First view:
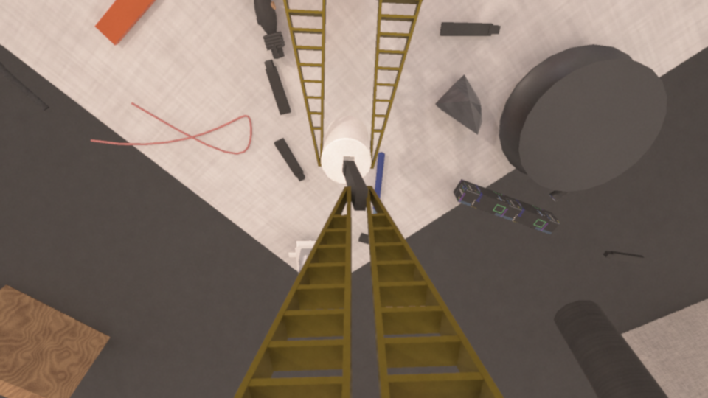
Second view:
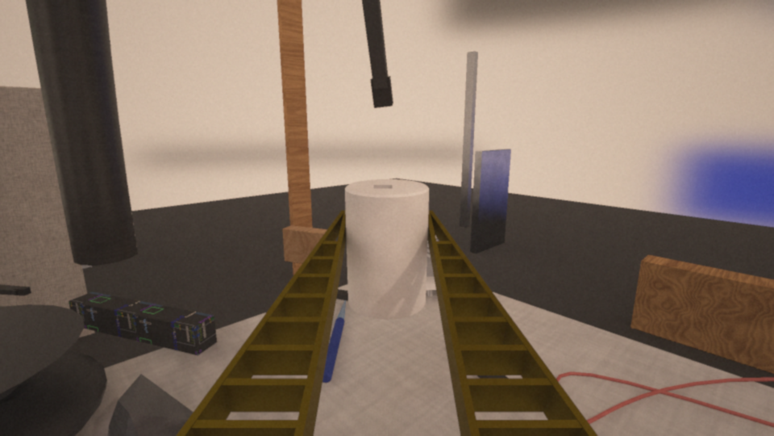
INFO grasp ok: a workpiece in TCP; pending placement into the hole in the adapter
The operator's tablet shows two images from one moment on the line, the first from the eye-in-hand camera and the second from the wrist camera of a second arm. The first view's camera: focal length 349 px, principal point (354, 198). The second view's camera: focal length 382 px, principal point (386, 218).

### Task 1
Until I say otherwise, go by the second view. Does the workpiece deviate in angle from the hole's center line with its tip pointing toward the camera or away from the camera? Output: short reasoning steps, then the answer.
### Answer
If it were straight, the workpiece would be seen about 90° from end-on
It's seen about 84° from end-on
Its tail end leans 90 - 84 = 6° toward the camera, so its tip points away from the camera
=> Away
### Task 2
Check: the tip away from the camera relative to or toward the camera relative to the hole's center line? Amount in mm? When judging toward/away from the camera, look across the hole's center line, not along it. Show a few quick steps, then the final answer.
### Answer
The second view: tip at (383, 106), hole at (382, 186)
The first view: tip at (348, 165), hole at (348, 161)
Let g be the gap along the axis, d the offset away from the second view's camera, and s the offset to the right in the second view
s ≈ 0.4 mm
In the second view it looks 26.9 mm out along the axis: 0.98 g + 0.19 d = 26.9
In the first view it looks 2.3 mm out along the axis: 0.4 g + 0.92 d - 0.01 s = 2.3
Solving: g = 29.4 mm, d = -10.3 mm
=> Toward, 10.3 mm
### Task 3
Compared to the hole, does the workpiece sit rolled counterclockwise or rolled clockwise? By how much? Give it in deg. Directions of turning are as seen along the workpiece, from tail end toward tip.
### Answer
Clockwise, 4 deg
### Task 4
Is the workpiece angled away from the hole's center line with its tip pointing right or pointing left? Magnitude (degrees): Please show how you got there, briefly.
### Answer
Tip at (383, 106)
20 mm back along its center line: (376, 41)
If it were straight, that would be at (383, 41)
The difference has a component of 7.6 px left
At about 3.13 px/mm, that's 7.6 / 3.13 = 2.4 mm
Its tail end leans asin(2.4 / 20) = 7° that way, so its tip points right
=> Right, 7 deg
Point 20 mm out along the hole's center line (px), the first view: (348, 175)
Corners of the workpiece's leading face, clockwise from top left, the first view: (343, 159), (354, 160), (353, 171), (342, 170)
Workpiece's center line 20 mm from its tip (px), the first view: (352, 177)
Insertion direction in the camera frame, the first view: [-0.01, -0.50, 0.87]
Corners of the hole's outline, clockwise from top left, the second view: (373, 184), (392, 184), (392, 188), (373, 188)
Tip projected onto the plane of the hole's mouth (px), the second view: (384, 192)
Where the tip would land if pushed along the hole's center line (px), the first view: (348, 146)
